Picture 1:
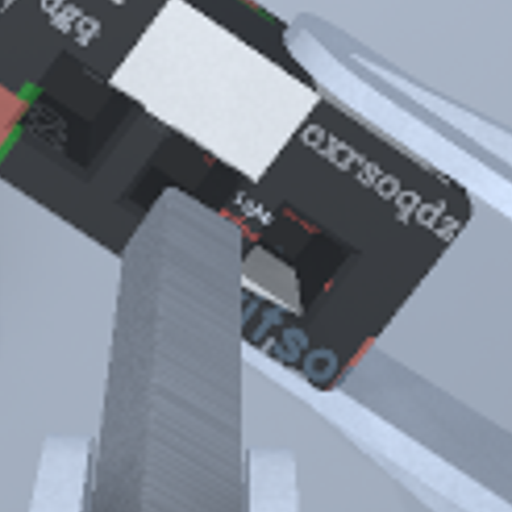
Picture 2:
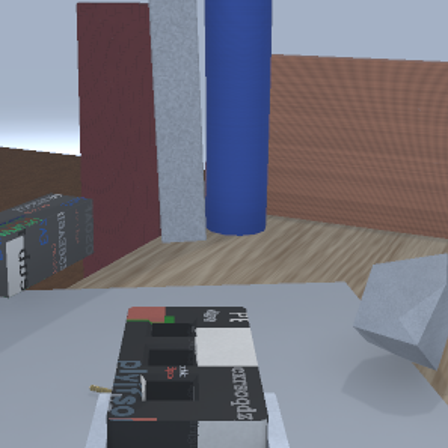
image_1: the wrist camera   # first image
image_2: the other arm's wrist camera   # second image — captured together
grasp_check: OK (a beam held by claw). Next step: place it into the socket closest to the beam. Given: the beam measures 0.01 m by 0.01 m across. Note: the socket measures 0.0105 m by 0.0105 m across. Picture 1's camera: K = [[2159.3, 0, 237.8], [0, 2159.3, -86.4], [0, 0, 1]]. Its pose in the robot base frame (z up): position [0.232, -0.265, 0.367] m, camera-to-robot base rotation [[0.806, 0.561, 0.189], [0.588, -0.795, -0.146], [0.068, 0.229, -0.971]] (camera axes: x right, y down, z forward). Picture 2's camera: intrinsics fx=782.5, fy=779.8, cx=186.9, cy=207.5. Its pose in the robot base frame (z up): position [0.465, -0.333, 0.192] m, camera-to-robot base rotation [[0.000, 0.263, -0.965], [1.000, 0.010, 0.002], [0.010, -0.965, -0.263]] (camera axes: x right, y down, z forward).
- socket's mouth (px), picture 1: (185, 191)
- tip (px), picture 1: (182, 241)
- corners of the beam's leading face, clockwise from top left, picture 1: (168, 183), (243, 229), (195, 298), (120, 253)
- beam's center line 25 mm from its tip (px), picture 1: (176, 338)
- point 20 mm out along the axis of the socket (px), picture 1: (187, 250)
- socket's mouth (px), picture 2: (170, 354)
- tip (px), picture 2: (183, 235)
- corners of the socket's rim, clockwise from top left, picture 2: (149, 345), (192, 345), (193, 363), (147, 363)
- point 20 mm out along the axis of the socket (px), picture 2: (170, 272)
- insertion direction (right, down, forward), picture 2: [0.00, 0.97, 0.23]
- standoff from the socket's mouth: 27.9 mm
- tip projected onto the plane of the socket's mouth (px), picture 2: (183, 349)
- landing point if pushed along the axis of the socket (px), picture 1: (180, 160)

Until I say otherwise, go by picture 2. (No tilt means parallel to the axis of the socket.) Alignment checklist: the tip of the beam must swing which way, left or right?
left

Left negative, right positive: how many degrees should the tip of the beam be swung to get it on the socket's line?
-3°

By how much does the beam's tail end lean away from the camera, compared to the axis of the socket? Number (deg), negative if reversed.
0

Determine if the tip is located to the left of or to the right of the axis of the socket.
right

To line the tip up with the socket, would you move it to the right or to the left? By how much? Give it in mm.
3.0 mm left

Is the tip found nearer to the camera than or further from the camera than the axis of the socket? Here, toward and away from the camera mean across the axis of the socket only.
further

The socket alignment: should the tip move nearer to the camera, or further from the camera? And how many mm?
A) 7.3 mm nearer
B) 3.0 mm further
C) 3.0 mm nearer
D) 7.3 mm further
C

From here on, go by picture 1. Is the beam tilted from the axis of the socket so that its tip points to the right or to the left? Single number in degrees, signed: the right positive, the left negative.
+2

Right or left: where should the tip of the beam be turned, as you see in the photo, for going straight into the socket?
left
